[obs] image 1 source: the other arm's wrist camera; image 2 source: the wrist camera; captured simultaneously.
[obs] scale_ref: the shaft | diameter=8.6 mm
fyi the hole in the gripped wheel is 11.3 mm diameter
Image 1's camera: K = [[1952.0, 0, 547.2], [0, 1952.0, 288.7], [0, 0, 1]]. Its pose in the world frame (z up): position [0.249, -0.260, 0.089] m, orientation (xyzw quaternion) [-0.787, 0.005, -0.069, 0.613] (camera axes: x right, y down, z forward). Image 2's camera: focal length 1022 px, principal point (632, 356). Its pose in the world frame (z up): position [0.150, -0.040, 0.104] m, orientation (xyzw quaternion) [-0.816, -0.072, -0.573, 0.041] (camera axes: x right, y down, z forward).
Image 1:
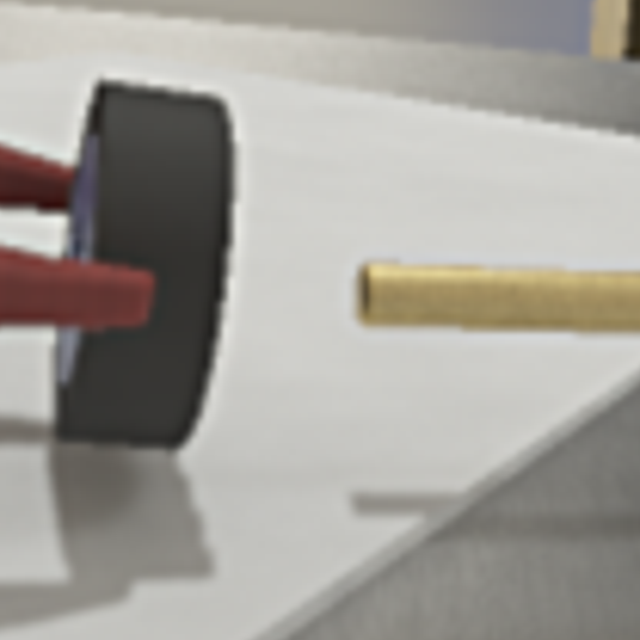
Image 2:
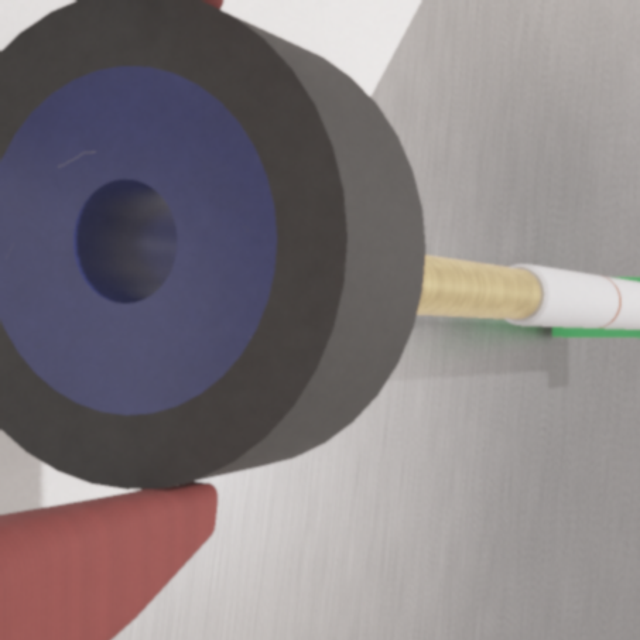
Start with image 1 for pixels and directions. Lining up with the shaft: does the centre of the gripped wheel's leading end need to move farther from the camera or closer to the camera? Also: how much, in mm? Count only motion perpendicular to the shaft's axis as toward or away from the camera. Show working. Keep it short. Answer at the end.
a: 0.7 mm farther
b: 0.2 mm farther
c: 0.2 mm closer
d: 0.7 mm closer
Image 1: leading end at (201, 273), shaft at (358, 294)
Image 2: leading end at (233, 253), shaft at (335, 276)
Let g be the gap along the axis, d the offset away from image 1's camera, and s the offset downward in image 1
s ≈ -2.1 mm
In image 1 it looks 20.0 mm out along the axis: 0.98 g + 0.19 d = 20.0
In image 2 it looks -1.4 mm across the axis (down is positive): -0.94 d + 0.34 s = -1.4
Solving: g = 20.3 mm, d = 0.7 mm
Answer: d

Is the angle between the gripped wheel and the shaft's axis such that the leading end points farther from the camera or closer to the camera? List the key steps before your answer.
If it were straight, the gripped wheel would be seen about 84° from end-on
It's seen about 82° from end-on
Its rear end leans 84 - 82 = 2° closer to the camera, so its leading end points farther from the camera
Answer: farther

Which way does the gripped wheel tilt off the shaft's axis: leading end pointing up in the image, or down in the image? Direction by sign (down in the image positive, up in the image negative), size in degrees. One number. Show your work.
Leading end at (201, 273)
10 mm back along its center line: (121, 264)
If it were straight, that would be at (121, 270)
The difference has a component of 6.4 px up in the image
At about 7.97 px/mm, that's 6.4 / 7.97 = 0.8 mm
Its rear end leans asin(0.8 / 10) = 5° that way, so its leading end points down in the image
Answer: 5

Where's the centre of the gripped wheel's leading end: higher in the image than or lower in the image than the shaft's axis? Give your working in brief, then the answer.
Leading end at (201, 273), shaft at (358, 294)
Gap along the axis ≈ 20.2 mm
Pushed straight on, it lands at (358, 278)
Its miss has a component of 16.0 px up in the image
Scale that way ≈ 7.71 px/mm
Offset = 16.0 / 7.71 = 2.1 mm
Answer: higher
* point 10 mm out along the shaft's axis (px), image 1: (281, 292)
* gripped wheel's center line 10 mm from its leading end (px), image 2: (167, 246)
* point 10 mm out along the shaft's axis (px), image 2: (282, 271)
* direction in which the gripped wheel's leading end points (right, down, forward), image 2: [0.26, -0.03, 0.97]
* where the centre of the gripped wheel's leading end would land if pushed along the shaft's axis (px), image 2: (348, 266)
